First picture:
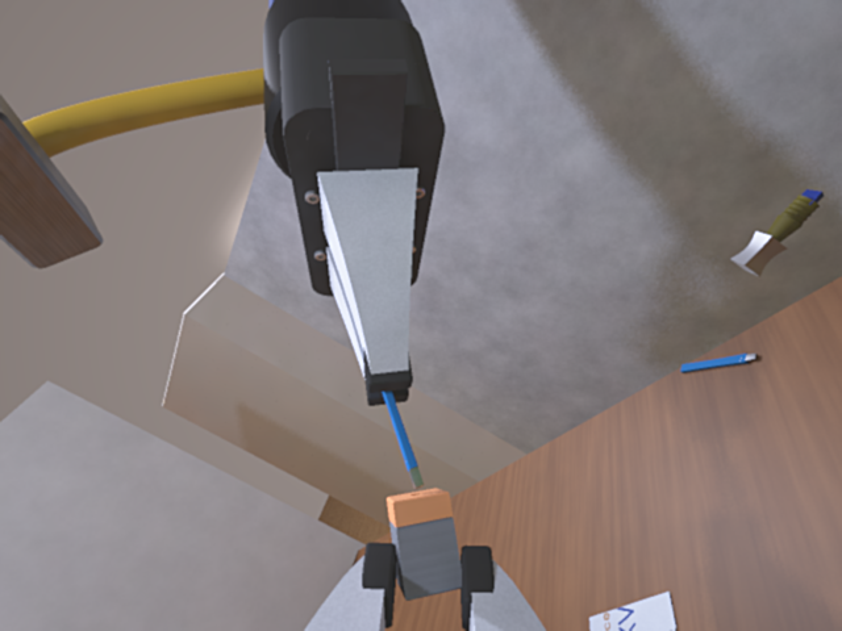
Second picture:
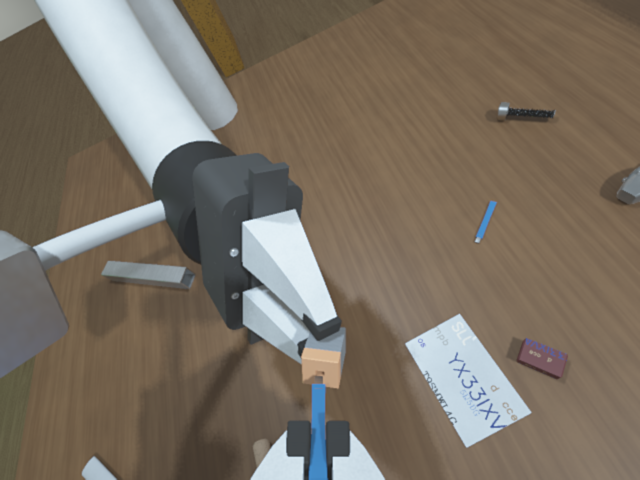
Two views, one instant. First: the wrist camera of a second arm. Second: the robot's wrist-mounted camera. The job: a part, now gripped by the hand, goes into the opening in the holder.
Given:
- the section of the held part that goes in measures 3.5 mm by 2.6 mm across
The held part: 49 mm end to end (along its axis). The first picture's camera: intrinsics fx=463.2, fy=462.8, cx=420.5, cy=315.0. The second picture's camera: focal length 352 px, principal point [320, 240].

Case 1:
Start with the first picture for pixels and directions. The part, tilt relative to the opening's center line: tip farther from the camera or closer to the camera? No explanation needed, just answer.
Closer
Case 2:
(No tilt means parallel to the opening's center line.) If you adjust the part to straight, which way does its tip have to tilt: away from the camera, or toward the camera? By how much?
Away from the camera, 10 degrees
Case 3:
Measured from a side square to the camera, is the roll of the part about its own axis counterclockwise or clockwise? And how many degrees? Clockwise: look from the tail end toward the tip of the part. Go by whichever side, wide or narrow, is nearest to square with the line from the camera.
Unclear from this view: probably between 7° clockwise and 43° counterclockwise. A closer look or another angle would help.
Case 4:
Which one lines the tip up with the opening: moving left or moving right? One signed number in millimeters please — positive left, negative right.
1.2
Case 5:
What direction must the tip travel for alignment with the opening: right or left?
Left
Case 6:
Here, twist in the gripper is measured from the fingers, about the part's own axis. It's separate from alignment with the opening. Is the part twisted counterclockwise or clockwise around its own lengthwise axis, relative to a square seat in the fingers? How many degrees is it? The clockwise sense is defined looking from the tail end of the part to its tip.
Unclear from this view: probably between 12° clockwise and 18° counterclockwise. I'd look again from closer, or from another side.
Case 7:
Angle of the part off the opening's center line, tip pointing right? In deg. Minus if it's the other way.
11
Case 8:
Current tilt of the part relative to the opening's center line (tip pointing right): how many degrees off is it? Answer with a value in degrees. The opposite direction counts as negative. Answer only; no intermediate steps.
11
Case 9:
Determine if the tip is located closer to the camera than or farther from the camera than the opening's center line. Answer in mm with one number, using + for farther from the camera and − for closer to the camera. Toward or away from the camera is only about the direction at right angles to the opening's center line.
0.0
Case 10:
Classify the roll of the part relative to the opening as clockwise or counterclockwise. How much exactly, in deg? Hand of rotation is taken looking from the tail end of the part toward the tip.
Can't tell exactly from this view: probably between 27° clockwise and 3° counterclockwise. I'd look again from closer, or from another side.
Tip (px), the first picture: [419, 487]
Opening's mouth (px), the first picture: [416, 494]
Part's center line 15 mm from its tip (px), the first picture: [402, 437]
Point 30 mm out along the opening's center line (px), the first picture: [401, 390]
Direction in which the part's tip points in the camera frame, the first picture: [0.34, 0.85, -0.41]
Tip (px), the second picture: [318, 378]
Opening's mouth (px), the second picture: [319, 373]
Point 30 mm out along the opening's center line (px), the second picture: [303, 434]
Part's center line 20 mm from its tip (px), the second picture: [318, 412]
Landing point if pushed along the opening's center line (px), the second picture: [319, 375]
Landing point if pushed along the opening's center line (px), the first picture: [420, 493]
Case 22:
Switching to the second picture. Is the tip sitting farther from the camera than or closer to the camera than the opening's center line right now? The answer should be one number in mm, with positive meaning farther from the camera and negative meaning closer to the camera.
1.2
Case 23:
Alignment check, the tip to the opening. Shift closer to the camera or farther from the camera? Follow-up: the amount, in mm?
1.2 mm closer
